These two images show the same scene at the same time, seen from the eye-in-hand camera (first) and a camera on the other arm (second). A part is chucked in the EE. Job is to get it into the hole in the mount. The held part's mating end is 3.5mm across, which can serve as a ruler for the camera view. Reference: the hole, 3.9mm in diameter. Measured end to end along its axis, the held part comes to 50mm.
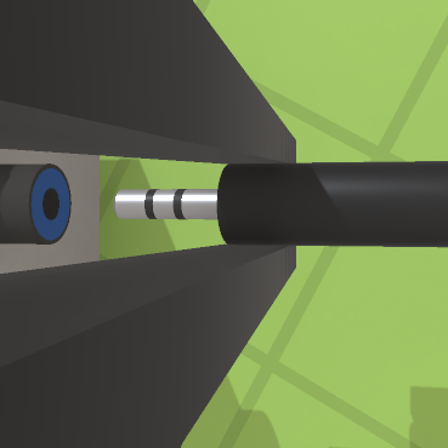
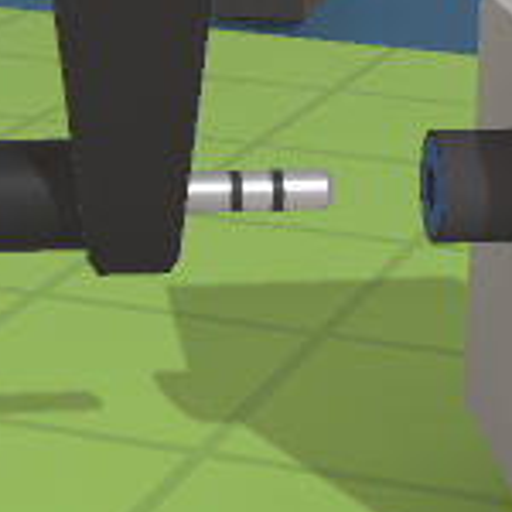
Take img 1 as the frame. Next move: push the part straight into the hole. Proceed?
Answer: Yes. It's lined up and straight, so guide it straight in.
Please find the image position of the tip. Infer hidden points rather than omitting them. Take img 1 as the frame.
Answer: (117, 204)
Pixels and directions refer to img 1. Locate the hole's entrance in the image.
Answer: (51, 204)
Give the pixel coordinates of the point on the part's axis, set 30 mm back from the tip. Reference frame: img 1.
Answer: (369, 204)
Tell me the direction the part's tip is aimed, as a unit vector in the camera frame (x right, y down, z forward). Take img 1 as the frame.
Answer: [-0.97, 0.00, 0.23]
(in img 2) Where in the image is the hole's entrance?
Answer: (431, 187)
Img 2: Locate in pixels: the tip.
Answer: (330, 189)
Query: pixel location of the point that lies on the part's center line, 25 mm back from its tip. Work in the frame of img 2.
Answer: (31, 195)
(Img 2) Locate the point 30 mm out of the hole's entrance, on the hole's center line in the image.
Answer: (77, 195)
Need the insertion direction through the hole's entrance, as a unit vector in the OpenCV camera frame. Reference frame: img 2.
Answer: [0.98, -0.03, 0.18]
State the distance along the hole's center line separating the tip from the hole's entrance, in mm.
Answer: 9 mm
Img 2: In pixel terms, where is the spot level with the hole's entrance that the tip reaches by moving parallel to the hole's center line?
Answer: (431, 186)
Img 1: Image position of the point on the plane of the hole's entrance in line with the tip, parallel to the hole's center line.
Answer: (50, 204)
